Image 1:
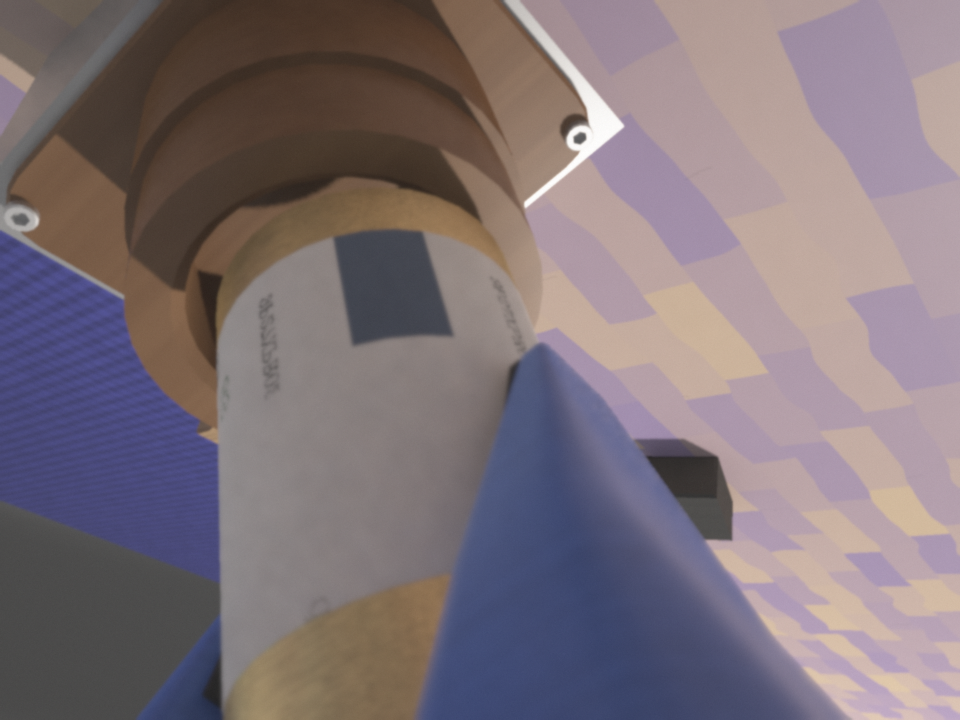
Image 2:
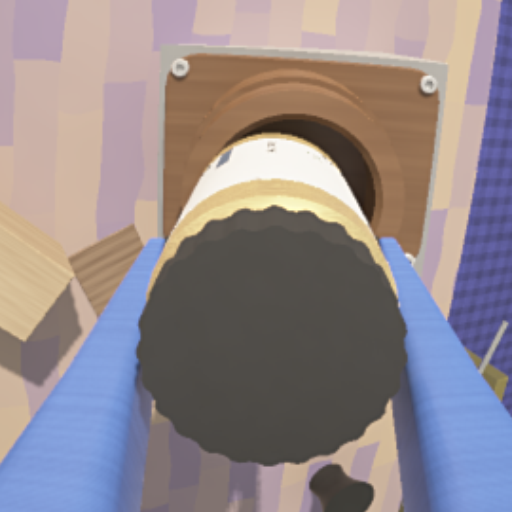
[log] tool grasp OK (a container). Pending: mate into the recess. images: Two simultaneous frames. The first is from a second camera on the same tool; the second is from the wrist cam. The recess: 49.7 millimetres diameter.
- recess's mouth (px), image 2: (293, 203)
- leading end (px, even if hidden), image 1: (367, 303)

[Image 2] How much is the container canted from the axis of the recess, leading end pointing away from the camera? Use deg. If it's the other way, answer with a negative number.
2.6
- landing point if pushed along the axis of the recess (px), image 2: (272, 206)
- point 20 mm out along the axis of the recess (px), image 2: (296, 224)

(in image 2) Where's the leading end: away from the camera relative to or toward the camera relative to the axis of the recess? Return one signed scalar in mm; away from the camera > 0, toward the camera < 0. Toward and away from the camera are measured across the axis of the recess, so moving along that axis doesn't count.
0.6
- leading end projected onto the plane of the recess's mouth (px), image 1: (365, 289)
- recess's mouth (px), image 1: (344, 316)
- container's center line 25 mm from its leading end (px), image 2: (272, 235)
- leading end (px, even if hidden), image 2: (272, 209)

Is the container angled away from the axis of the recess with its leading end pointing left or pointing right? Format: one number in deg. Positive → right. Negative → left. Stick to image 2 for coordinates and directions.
0.0

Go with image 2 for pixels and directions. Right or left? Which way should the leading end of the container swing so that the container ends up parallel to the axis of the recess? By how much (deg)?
0.0°
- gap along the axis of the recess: 3.6 mm
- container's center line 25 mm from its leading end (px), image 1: (391, 422)
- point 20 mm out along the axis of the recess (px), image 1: (354, 404)

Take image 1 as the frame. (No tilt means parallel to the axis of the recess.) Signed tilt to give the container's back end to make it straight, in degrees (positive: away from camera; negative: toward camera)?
-1.8°

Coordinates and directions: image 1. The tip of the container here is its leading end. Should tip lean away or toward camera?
away
